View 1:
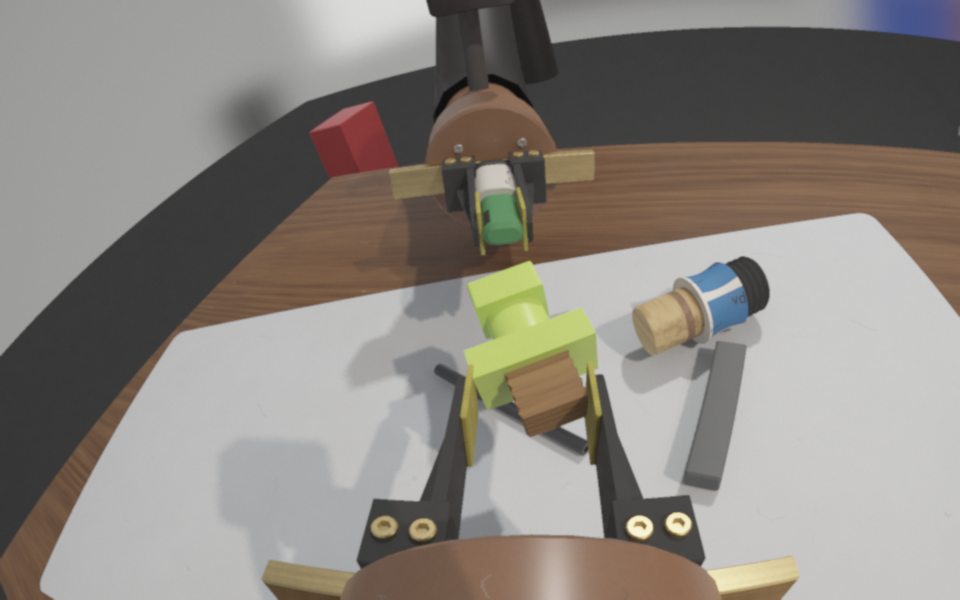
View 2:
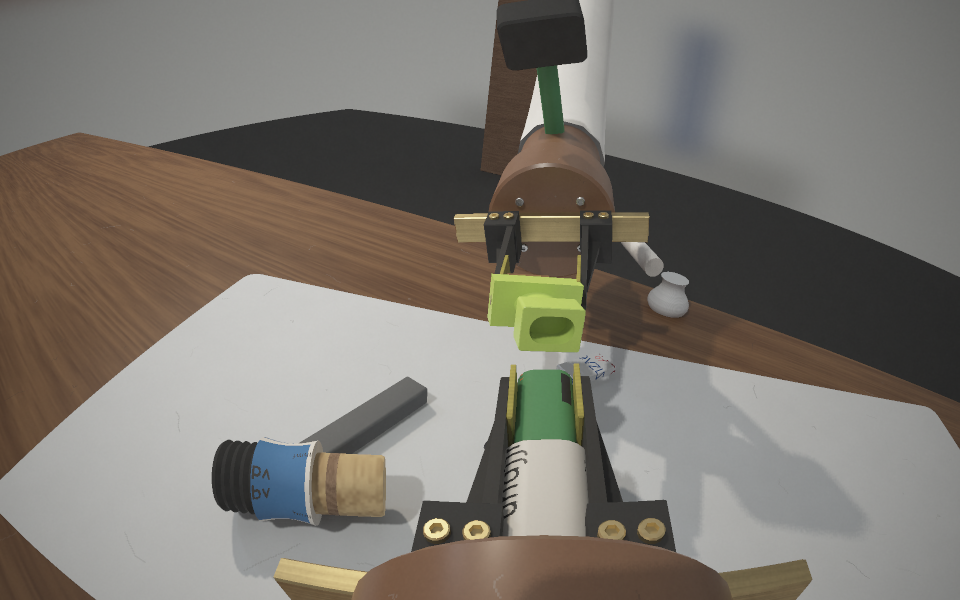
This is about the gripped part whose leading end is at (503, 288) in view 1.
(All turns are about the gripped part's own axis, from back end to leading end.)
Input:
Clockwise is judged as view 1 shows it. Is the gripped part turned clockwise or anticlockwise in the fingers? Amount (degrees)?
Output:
8 deg anticlockwise
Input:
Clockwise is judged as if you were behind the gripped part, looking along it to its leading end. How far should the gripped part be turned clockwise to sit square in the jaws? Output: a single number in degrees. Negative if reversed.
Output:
8
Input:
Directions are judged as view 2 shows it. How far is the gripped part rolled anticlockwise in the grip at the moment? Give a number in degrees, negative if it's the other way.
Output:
-8
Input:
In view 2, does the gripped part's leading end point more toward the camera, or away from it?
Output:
toward
